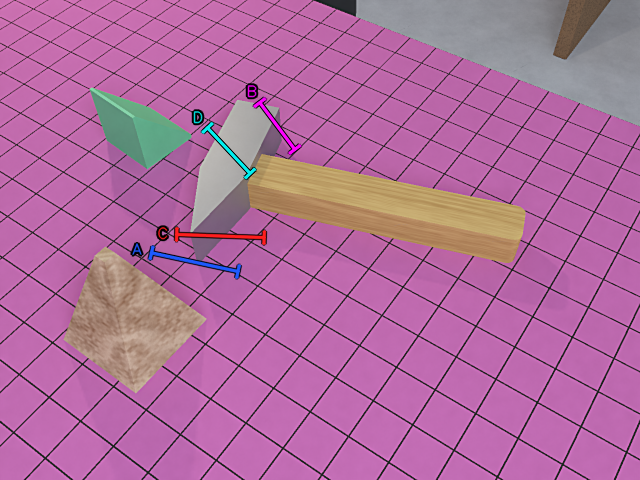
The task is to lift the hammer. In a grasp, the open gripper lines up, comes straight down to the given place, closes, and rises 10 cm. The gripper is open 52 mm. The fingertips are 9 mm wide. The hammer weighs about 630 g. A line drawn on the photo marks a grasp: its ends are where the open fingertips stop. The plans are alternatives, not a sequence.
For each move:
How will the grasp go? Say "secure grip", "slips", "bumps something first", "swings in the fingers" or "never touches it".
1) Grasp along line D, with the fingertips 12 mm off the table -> bumps something first
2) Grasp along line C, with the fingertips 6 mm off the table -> swings in the fingers
